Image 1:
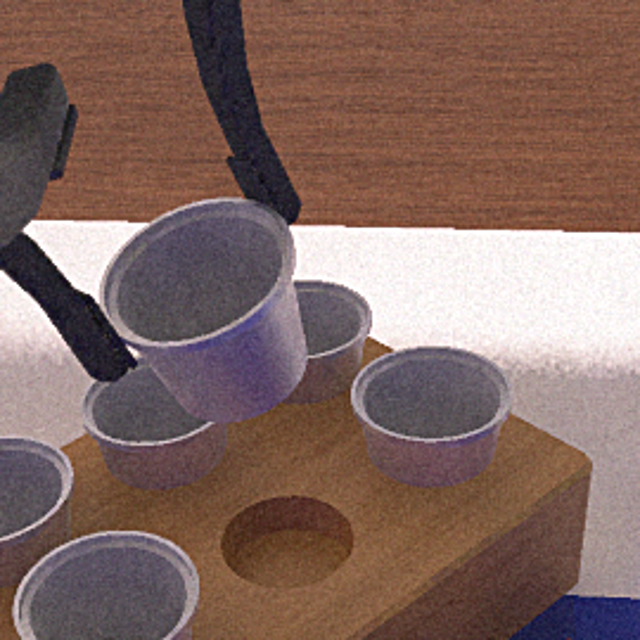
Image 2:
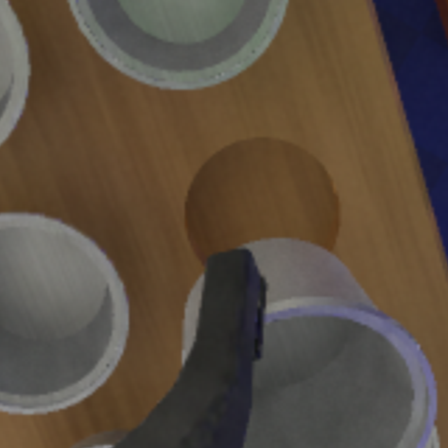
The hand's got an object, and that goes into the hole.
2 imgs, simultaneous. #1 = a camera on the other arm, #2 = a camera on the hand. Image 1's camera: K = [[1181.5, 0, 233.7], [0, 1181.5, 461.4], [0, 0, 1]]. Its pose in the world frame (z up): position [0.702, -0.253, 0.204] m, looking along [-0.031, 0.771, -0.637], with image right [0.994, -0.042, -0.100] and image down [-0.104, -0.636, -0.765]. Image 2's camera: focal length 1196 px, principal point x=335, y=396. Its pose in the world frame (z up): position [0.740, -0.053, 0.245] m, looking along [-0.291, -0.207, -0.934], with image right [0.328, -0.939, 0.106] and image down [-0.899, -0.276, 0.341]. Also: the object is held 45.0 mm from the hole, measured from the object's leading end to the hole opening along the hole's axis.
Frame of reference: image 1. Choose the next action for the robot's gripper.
Tilt the object's tail end 13° right and 11° away from the camera, pivoting on its leading end. Shift the object 5 mm right and 1 mm away from the camera. Then push it straight in.
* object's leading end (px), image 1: x=240, y=368
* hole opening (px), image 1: x=287, y=540
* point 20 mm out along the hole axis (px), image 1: x=279, y=466
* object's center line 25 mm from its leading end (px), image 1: x=194, y=269
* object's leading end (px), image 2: x=273, y=317
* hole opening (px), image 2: x=263, y=216
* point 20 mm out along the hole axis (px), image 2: x=269, y=241
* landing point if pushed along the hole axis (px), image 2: x=258, y=246
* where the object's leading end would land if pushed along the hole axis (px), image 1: x=261, y=546
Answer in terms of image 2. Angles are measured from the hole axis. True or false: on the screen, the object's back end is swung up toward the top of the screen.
False
